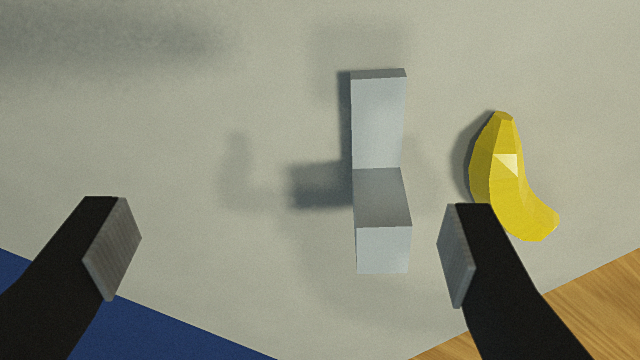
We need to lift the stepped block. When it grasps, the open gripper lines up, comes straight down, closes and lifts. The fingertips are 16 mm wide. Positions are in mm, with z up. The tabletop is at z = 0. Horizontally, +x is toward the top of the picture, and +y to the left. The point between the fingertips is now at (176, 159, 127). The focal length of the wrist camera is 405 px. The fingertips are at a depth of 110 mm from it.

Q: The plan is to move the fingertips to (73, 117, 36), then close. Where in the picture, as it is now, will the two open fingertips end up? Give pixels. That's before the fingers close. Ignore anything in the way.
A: (309, 231) and (446, 234)

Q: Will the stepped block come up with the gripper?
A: Yes

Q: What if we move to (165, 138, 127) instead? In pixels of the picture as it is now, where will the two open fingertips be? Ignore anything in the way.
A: (216, 245) and (506, 251)

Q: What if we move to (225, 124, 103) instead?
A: (259, 2) and (608, 6)

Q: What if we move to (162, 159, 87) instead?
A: (186, 167) and (410, 171)

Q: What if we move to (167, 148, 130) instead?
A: (178, 247) and (476, 253)

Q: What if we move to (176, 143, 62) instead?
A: (236, 101) and (446, 104)

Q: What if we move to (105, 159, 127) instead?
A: (188, 348) and (405, 353)

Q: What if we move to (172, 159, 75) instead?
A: (189, 128) and (409, 131)
